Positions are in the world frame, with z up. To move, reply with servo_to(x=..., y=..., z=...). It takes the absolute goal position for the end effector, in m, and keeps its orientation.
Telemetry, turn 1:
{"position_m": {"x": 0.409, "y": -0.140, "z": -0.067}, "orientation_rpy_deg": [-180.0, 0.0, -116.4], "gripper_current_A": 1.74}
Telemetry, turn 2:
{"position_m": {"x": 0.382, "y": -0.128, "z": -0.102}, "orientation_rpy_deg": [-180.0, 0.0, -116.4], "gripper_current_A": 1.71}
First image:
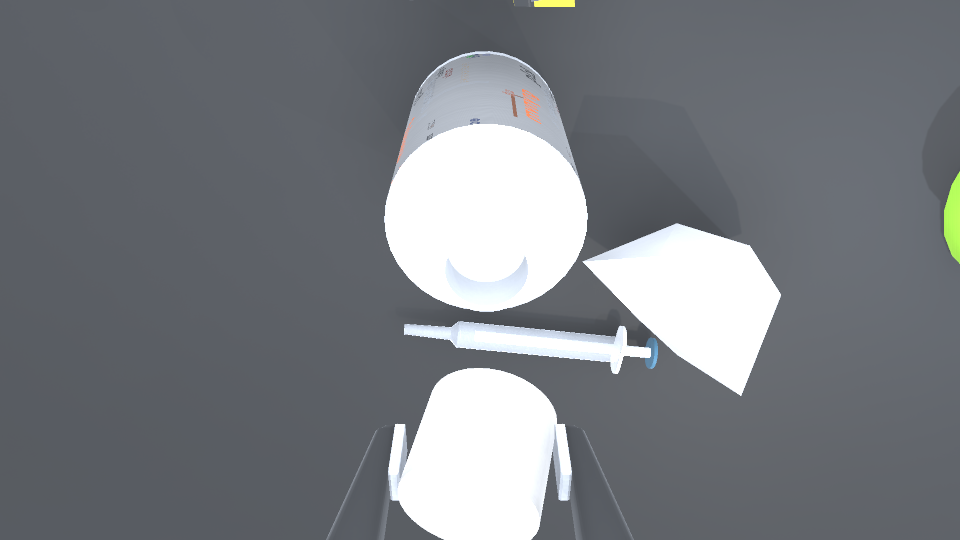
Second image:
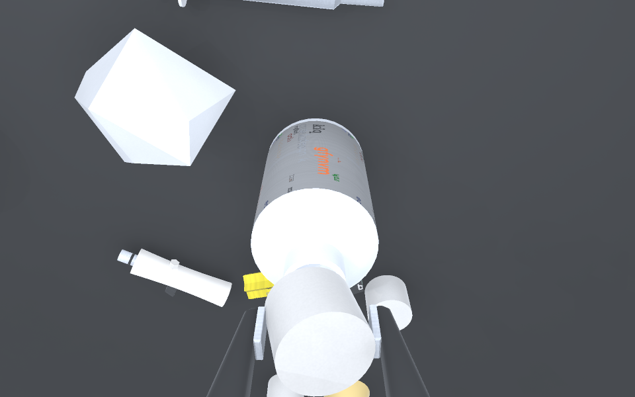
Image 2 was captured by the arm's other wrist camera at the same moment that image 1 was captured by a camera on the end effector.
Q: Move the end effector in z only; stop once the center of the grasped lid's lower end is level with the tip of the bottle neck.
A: servo_to(x=0.382, y=-0.128, z=-0.133)

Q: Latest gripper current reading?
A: 1.71 A

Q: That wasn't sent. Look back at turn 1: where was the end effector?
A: {"x": 0.409, "y": -0.140, "z": -0.067}

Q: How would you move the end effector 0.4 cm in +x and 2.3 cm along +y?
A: servo_to(x=0.386, y=-0.105, z=-0.102)
